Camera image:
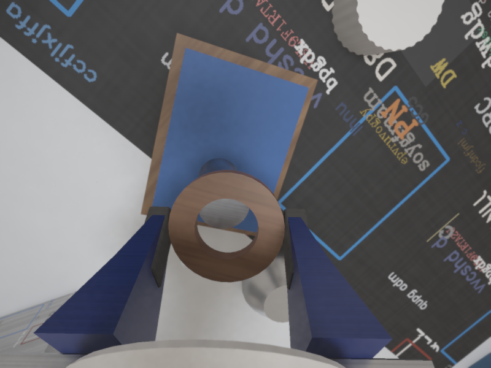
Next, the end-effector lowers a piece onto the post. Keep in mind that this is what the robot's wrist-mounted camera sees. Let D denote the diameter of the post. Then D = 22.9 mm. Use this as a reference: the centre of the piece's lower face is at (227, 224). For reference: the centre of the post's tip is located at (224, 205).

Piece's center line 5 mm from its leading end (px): (226, 228)
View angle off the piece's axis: 20°
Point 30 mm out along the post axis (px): (230, 239)
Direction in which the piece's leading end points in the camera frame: [0.01, -0.21, 0.98]
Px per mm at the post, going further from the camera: 2.1
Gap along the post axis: 10 mm
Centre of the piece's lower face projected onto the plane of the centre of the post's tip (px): (225, 213)

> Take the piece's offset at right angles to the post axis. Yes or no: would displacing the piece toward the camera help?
Yes

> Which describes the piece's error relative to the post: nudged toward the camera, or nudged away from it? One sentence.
It's nudged away from the camera.

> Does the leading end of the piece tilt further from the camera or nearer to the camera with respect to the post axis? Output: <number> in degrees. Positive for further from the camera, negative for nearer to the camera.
+8

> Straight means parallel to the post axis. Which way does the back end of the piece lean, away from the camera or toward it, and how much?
Toward the camera, 8 degrees.

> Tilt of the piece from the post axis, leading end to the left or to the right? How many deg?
8° right
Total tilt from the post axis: 11°
